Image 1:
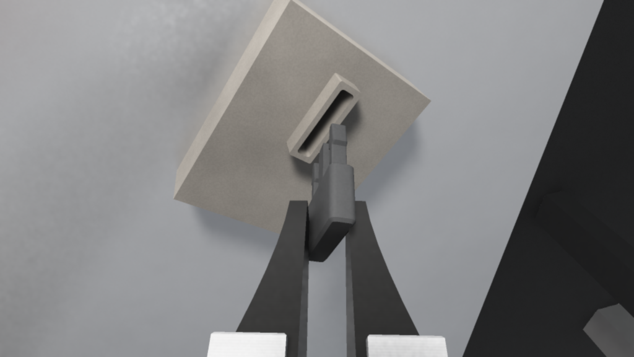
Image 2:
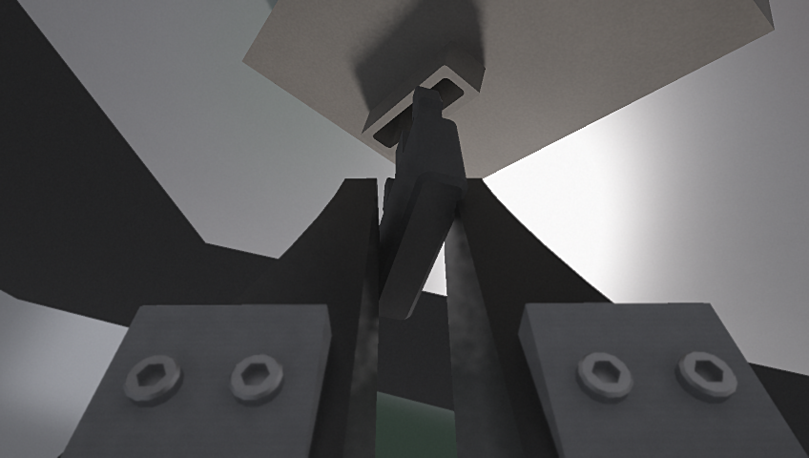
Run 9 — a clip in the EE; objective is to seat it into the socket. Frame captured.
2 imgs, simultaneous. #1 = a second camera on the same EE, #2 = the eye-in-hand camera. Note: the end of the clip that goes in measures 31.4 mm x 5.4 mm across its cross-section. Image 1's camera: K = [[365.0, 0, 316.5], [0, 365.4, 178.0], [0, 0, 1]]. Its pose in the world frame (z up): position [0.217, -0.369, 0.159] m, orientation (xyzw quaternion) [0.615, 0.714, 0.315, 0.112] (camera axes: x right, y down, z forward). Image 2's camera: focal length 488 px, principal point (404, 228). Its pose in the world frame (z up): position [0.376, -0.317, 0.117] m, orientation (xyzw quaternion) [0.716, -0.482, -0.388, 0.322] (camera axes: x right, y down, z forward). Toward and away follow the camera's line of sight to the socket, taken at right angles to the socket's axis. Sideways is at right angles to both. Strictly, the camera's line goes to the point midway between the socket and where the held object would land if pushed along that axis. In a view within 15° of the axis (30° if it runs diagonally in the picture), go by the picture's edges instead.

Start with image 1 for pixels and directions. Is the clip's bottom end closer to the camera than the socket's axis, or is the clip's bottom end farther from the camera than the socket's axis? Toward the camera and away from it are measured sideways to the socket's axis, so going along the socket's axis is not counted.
Farther
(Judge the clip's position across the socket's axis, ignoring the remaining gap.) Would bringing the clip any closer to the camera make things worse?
No
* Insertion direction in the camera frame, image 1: [-0.23, -0.59, 0.78]
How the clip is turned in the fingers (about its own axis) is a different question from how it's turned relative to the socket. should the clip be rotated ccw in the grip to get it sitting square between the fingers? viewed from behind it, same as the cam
yes
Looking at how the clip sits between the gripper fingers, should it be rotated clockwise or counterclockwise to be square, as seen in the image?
Counterclockwise
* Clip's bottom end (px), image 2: (409, 142)
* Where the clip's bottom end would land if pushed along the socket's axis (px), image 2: (421, 107)
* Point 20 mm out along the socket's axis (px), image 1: (338, 150)
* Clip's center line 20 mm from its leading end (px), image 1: (327, 191)
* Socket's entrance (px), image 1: (324, 125)
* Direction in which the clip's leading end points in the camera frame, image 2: [-0.01, -0.65, 0.76]
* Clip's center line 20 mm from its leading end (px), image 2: (411, 191)
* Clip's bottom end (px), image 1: (327, 147)
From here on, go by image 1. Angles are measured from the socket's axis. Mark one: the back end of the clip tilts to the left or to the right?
left
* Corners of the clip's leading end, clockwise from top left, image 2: (416, 85), (439, 91), (404, 191), (384, 186)
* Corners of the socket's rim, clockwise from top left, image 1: (342, 88), (354, 96), (308, 157), (296, 151)
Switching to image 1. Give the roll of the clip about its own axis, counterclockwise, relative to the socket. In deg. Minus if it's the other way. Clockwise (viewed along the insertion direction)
23
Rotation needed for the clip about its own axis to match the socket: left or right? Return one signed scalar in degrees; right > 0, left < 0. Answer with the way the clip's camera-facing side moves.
23
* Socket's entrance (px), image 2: (414, 116)
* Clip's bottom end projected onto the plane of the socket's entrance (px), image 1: (320, 133)
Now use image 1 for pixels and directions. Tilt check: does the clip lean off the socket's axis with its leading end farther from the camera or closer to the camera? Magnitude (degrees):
13 deg closer
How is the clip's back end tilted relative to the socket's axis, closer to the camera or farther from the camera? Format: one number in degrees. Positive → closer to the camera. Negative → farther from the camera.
-13
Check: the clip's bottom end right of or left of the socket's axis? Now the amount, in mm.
3 mm left
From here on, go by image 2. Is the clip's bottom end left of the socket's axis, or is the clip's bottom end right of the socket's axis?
Right
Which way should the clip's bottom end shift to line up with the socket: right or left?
Left
